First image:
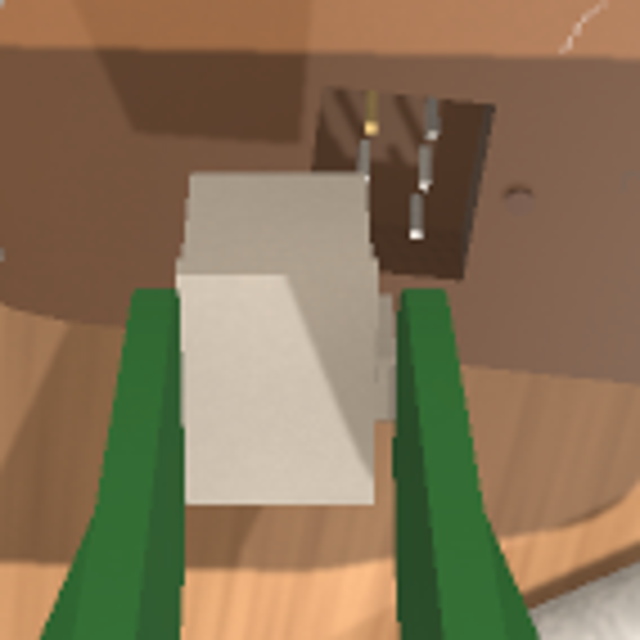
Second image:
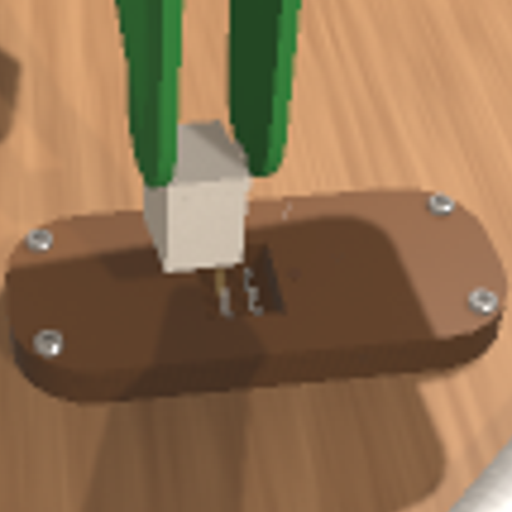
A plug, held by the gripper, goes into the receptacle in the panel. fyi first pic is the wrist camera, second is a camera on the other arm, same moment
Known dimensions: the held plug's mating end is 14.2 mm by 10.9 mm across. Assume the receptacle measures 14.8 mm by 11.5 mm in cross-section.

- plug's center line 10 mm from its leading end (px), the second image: (193, 181)
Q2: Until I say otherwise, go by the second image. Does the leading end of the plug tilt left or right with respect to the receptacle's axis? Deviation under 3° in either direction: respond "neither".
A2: neither
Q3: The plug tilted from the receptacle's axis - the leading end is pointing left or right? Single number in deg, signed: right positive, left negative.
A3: -1
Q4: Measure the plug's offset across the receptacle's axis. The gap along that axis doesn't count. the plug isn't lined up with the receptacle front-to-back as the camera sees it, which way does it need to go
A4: back, away from the camera
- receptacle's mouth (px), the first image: (394, 186)
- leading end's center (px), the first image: (278, 269)
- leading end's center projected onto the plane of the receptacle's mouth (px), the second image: (190, 288)
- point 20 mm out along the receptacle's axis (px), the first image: (390, 378)
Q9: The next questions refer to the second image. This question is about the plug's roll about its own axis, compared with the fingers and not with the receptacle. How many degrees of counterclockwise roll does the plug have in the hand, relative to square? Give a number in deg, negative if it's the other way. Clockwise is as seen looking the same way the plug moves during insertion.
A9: 0
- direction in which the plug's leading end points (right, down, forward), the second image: [-0.02, 0.85, 0.52]
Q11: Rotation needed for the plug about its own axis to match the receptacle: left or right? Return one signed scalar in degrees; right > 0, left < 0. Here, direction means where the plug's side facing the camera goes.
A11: -6
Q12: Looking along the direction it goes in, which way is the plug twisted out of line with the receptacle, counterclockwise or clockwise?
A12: It's twisted 6° counterclockwise out of line.
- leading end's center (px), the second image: (191, 240)
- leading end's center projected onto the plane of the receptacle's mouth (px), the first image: (286, 184)
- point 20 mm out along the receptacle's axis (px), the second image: (243, 177)
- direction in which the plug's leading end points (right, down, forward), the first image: [0.00, -0.48, 0.88]
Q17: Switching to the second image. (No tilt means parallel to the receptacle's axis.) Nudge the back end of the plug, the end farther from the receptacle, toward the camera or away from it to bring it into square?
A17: Toward the camera
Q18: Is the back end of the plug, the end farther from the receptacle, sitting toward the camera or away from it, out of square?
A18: Away from it
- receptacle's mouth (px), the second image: (238, 280)
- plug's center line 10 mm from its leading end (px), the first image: (277, 350)
